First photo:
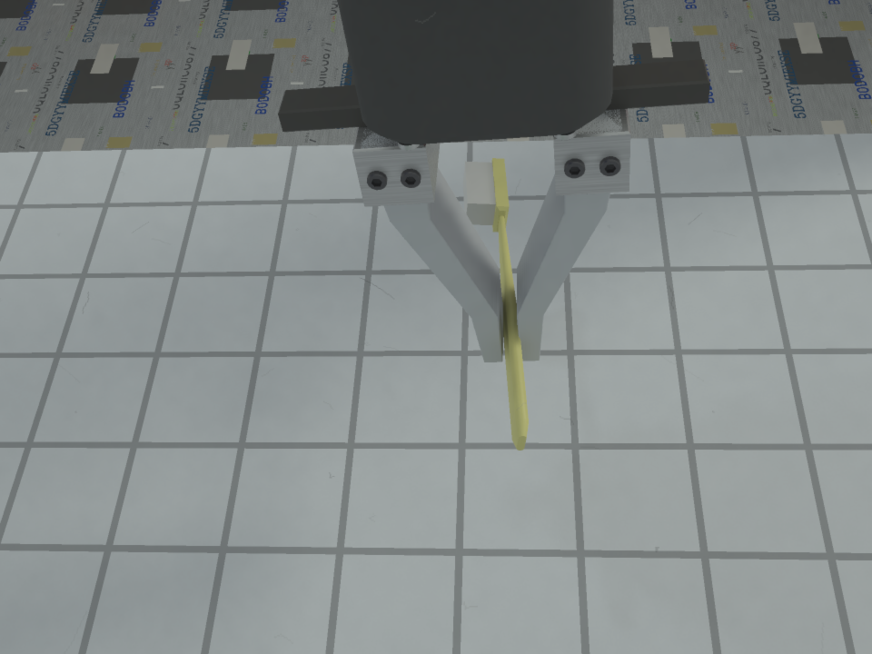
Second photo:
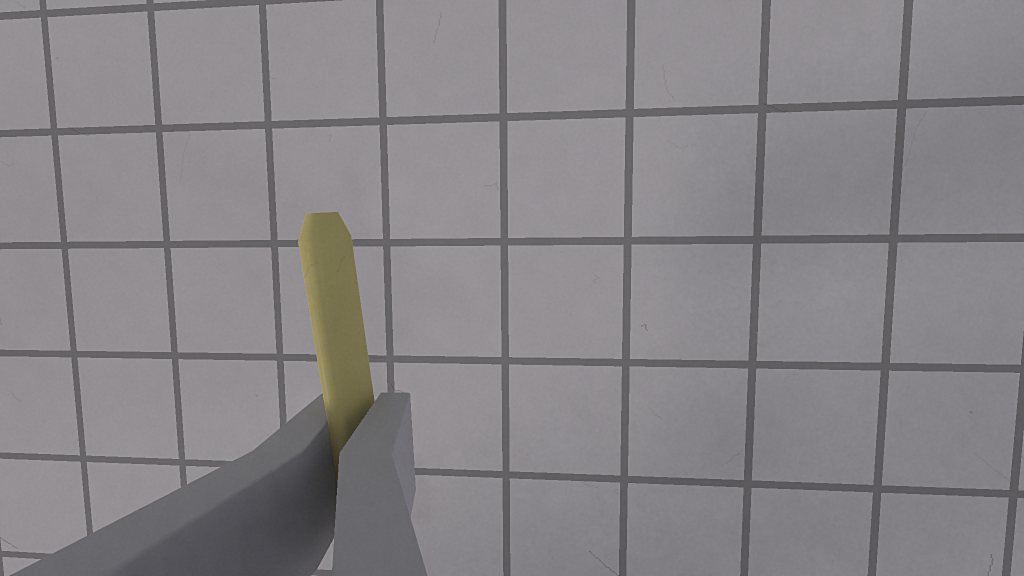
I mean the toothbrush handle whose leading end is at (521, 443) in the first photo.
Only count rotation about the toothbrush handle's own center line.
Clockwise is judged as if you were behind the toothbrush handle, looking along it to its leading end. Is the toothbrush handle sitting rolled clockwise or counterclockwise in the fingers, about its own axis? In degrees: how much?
counterclockwise, 11 deg
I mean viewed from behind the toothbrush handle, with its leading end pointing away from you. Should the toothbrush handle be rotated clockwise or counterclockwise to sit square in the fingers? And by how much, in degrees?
clockwise, 11 deg
